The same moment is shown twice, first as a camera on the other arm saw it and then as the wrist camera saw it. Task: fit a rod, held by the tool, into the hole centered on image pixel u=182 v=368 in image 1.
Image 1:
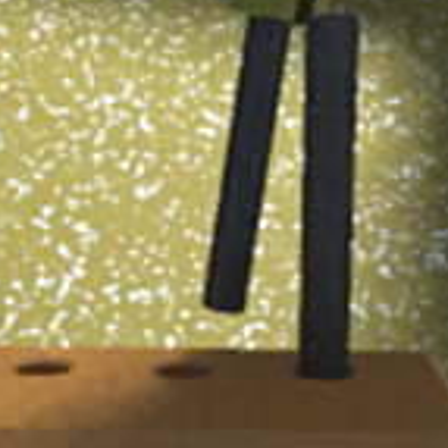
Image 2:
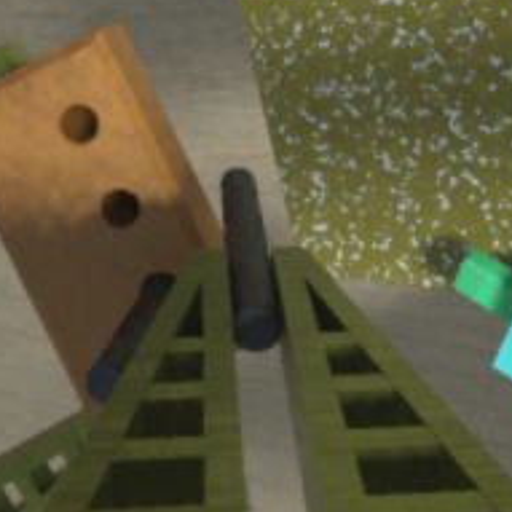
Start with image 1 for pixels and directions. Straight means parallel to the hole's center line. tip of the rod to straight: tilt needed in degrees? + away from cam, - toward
+5°
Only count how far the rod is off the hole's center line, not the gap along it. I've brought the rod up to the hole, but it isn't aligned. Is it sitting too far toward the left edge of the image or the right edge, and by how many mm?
The right edge, 4.6 mm
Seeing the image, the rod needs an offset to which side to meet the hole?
The left
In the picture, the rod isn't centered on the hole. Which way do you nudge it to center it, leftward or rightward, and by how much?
Leftward, 4.6 mm
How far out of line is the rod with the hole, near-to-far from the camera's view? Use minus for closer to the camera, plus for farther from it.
+19.3 mm
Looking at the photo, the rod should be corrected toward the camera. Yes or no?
Yes
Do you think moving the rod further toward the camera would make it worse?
No
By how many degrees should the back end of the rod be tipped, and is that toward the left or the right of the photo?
9°, toward the left.
